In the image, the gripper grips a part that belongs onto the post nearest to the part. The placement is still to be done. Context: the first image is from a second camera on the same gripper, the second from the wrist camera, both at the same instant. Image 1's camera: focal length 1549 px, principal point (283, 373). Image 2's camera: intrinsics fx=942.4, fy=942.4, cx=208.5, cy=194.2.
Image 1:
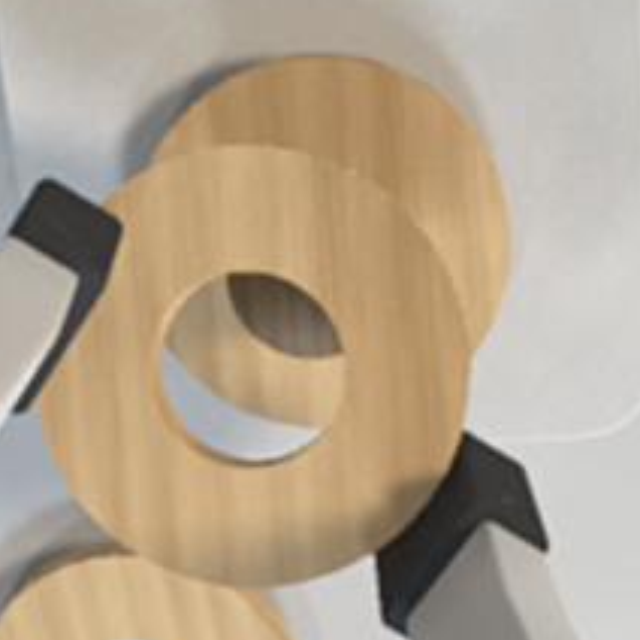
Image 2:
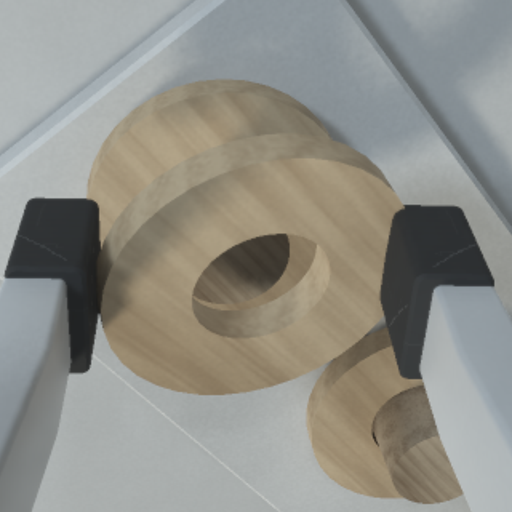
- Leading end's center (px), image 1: (255, 364)
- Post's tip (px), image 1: (310, 277)
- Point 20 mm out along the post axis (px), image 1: (293, 328)
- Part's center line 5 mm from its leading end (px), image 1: (247, 369)
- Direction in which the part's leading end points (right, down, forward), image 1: [0.13, -0.11, 0.99]
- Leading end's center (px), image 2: (250, 260)
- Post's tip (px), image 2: (231, 256)
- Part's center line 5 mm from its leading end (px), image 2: (260, 285)
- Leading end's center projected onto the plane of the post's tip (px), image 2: (237, 214)
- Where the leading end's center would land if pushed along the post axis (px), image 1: (268, 330)
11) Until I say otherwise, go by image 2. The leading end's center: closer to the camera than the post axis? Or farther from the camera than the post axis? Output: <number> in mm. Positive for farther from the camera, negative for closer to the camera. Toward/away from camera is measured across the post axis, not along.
-7.4
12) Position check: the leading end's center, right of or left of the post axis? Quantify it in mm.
Right, 2.6 mm
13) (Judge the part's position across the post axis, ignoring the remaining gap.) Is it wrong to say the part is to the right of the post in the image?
No
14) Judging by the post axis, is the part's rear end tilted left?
No
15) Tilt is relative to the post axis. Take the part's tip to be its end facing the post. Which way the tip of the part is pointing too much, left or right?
It points too much to the left.
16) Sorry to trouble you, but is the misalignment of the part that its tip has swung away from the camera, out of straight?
No
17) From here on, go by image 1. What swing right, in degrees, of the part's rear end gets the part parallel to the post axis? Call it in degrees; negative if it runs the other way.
5
